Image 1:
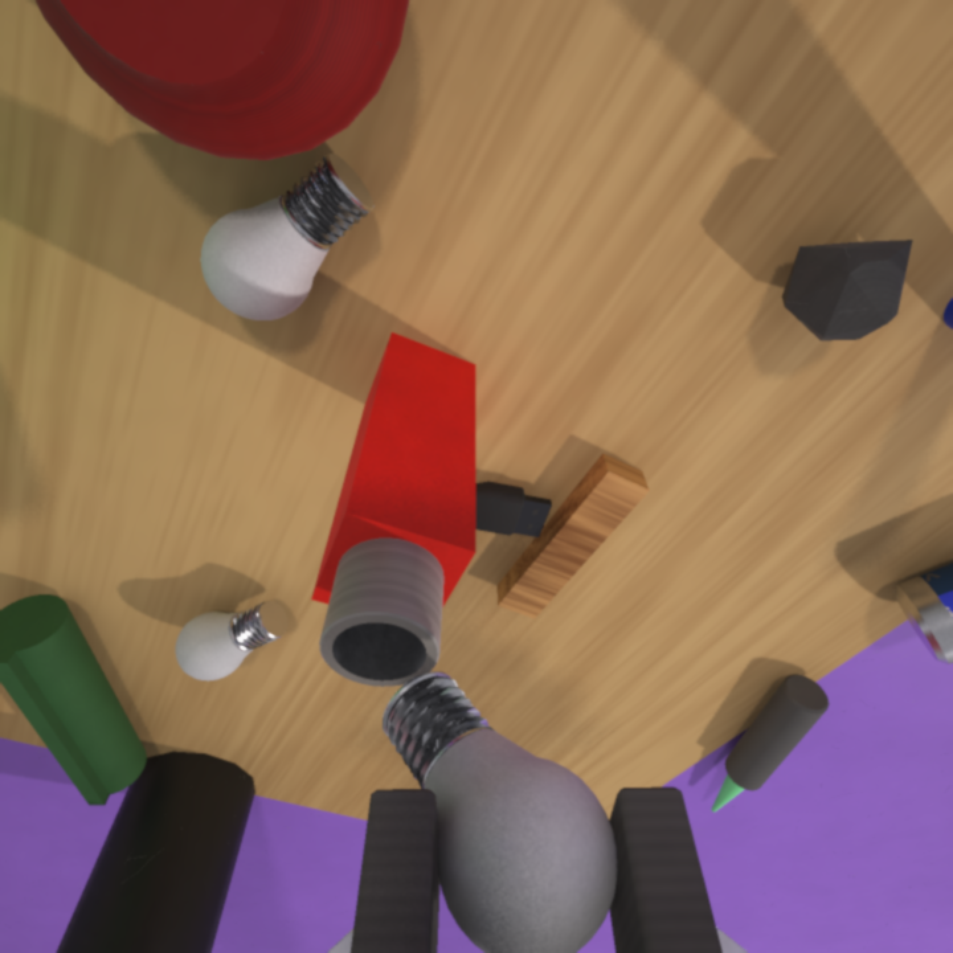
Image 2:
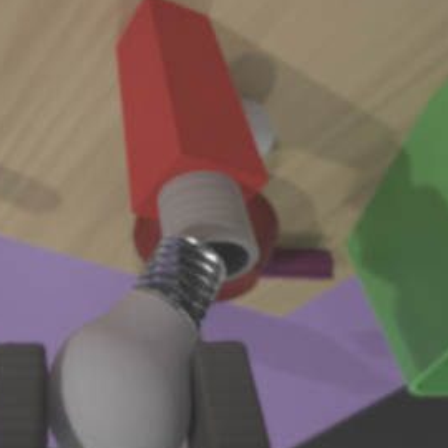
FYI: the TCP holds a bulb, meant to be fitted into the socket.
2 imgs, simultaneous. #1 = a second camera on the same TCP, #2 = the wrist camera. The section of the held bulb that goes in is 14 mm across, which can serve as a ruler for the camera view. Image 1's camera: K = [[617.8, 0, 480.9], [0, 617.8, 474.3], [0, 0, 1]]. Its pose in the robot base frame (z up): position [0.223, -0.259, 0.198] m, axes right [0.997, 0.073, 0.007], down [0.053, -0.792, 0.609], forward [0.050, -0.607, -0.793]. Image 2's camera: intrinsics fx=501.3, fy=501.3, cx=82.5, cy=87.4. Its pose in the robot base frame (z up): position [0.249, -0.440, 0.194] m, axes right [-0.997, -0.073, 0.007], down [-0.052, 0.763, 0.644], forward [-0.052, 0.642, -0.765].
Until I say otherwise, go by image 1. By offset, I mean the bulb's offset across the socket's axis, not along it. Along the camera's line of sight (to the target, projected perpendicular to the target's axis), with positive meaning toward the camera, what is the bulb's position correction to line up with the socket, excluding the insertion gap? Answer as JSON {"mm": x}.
{"mm": 7}
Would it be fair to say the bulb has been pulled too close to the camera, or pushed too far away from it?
pushed
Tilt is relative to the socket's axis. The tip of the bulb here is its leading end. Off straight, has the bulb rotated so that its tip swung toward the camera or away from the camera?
Away from the camera
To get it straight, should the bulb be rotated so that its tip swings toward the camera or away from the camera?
Toward the camera
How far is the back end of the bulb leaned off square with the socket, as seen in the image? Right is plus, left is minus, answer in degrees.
33°
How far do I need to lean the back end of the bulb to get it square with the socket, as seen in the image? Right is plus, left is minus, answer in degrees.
-33°
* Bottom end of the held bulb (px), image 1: [417, 702]
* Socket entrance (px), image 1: [379, 652]
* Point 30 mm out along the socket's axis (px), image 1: [349, 854]
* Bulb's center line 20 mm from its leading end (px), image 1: [487, 798]
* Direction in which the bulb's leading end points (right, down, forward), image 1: [-0.57, -0.44, 0.70]
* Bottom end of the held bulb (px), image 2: [193, 256]
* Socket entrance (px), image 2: [213, 261]
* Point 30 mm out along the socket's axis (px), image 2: [249, 422]
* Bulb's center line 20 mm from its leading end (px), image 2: [144, 345]
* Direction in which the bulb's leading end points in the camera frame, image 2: [0.56, -0.59, 0.58]
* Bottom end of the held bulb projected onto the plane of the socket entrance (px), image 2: [190, 239]
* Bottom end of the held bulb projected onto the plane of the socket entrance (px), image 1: [419, 682]
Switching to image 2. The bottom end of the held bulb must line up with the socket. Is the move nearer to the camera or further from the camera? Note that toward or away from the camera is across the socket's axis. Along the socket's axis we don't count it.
Further
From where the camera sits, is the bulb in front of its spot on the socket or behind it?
in front
